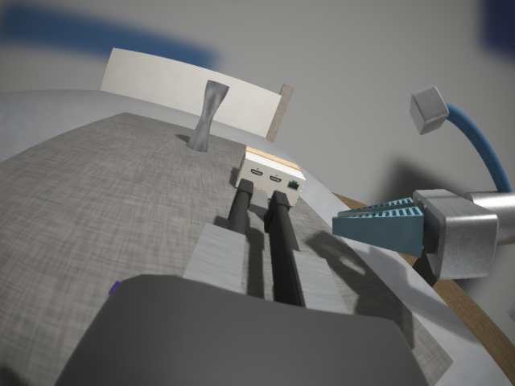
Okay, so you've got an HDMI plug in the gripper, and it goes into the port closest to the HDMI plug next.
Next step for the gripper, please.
It's lined up and straight, so guide it straight in.
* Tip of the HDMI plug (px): x=257, y=189
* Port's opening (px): x=256, y=172
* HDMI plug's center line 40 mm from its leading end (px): x=258, y=207
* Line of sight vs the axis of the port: 14°
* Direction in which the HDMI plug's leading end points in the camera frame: [-0.02, -0.34, 0.94]

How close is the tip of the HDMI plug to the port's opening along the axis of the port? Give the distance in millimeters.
Unclear when looking along the axis: about 56 to 83 mm. A side view would settle it.
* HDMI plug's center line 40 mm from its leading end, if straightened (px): x=257, y=207
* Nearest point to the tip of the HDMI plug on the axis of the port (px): x=257, y=189
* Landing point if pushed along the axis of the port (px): x=256, y=172
